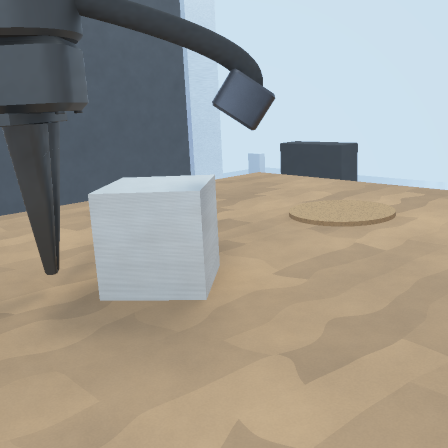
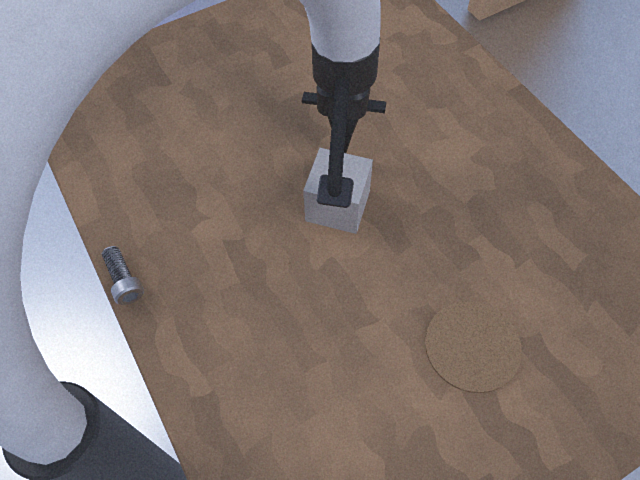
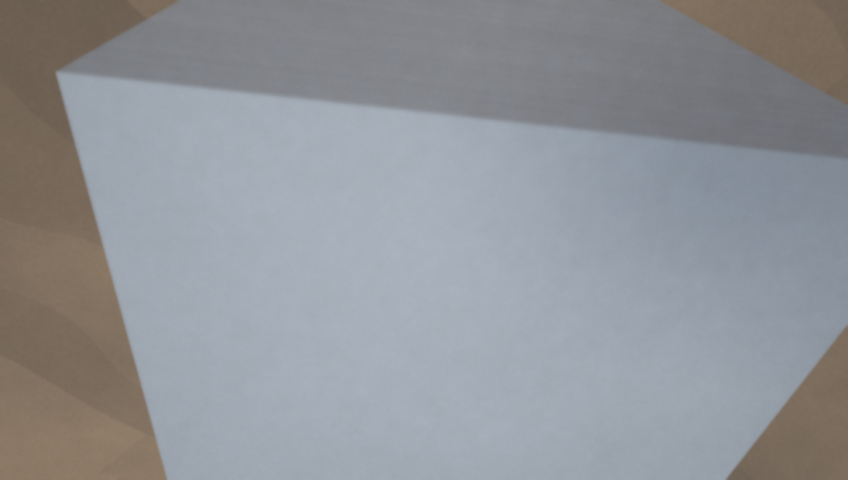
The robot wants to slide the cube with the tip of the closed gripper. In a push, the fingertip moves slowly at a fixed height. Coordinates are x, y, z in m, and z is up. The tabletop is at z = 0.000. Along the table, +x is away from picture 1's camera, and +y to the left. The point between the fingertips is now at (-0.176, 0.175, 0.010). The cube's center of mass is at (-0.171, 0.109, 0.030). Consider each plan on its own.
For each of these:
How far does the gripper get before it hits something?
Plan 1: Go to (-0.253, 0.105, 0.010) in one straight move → About 0.037 m
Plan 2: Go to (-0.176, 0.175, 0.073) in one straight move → All the way
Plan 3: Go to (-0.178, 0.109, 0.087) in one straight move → About 0.046 m
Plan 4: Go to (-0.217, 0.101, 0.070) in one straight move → About 0.037 m
